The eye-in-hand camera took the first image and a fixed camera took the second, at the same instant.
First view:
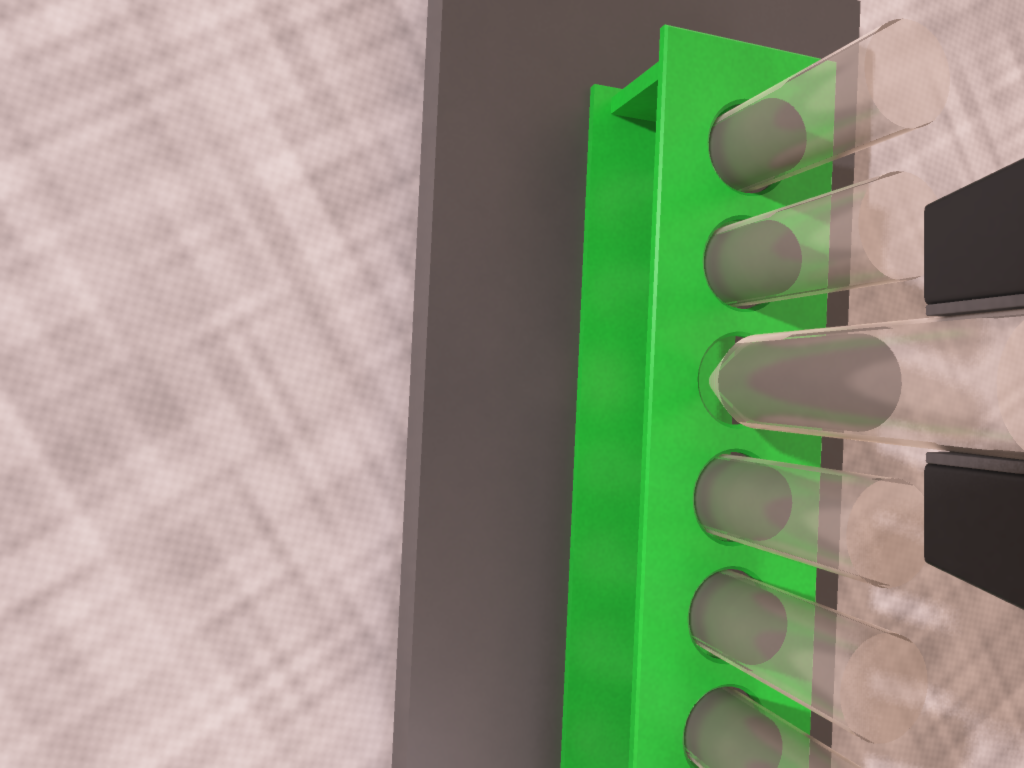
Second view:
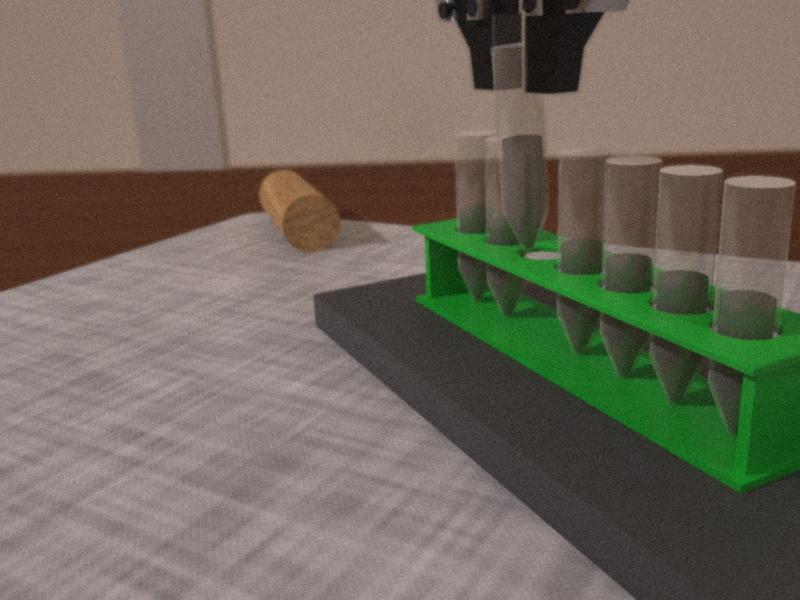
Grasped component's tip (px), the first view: x=718, y=381
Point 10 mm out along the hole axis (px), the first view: x=780, y=379
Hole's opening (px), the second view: x=542, y=252
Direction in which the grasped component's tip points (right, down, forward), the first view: [-0.24, -0.01, 0.97]
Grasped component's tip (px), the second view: x=528, y=248
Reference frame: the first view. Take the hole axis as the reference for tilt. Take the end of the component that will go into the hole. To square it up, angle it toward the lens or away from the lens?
Toward the lens
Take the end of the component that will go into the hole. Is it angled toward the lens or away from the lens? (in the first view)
Away from the lens
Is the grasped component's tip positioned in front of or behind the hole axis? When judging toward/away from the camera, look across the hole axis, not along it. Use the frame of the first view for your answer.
In front
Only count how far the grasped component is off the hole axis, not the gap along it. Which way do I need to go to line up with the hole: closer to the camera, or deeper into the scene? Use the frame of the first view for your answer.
Deeper into the scene.
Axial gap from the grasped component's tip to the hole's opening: 2.0 mm
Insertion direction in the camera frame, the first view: [-0.32, 0.00, 0.95]
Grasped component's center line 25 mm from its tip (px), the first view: x=819, y=382
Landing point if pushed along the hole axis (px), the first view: x=711, y=381
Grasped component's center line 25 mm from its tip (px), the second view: x=523, y=165
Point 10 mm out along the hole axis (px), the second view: x=542, y=219
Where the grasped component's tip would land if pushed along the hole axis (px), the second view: x=528, y=255
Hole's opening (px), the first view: x=740, y=380
